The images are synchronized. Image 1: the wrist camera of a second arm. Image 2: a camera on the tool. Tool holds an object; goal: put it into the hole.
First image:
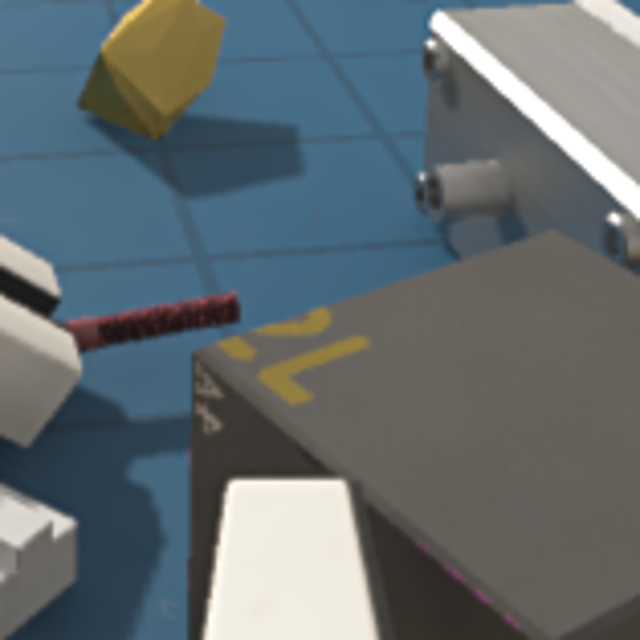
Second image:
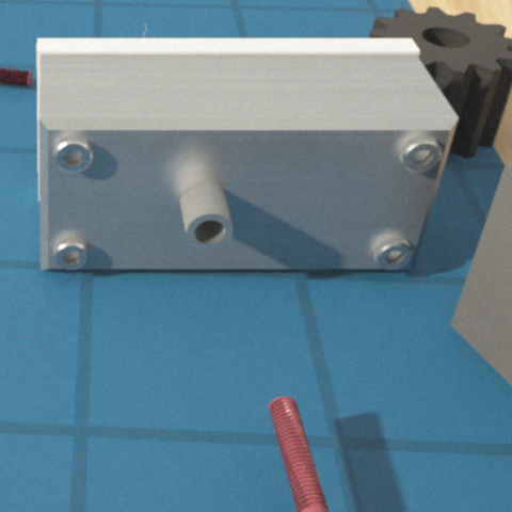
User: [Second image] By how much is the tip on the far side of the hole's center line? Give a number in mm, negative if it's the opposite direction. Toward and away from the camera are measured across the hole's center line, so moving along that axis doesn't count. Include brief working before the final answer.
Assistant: The second image: tip at (282, 404), hole at (209, 232)
The first image: tip at (236, 307), hole at (434, 195)
Let g be the gap along the axis, d the offset away from the second image's camera, and s the offset to the right in the second image
s ≈ 4.5 mm
In the second image it looks 26.0 mm out along the axis: 0.63 g + 0.78 d - 0.02 s = 26.0
In the first image it looks 25.7 mm out along the axis: 0.94 g + 0.06 d - 0.34 s = 25.7
Solving: g = 28.3 mm, d = 10.6 mm
Answer: 10.6
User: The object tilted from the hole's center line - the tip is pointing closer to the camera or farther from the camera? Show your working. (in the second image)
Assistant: Tip at (282, 404)
10 mm back along its center line: (299, 464)
If it were straight, that would be at (296, 461)
The difference has a component of 3.0 px farther from the camera
At about 4.74 px/mm, that's 3.0 / 4.74 = 0.6 mm
Its tail end leans asin(0.6 / 10) = 3° that way, so its tip points closer to the camera
Answer: Closer
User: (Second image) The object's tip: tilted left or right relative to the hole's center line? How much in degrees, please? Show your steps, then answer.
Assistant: Tip at (282, 404)
10 mm back along its center line: (299, 464)
If it were straight, that would be at (296, 461)
The difference has a component of 1.8 px right
At about 7.64 px/mm, that's 1.8 / 7.64 = 0.2 mm
Its tail end leans asin(0.2 / 10) = 1° that way, so its tip points left
Answer: Left, 1°
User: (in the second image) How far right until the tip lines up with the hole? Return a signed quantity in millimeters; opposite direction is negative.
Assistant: -4.5
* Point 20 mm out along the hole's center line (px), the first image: (287, 209)
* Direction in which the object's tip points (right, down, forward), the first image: [0.96, -0.11, 0.27]
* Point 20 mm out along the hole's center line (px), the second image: (228, 318)
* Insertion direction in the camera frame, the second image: [0.00, -0.59, 0.81]
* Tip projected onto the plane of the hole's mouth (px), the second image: (248, 274)
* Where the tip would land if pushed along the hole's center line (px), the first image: (451, 283)
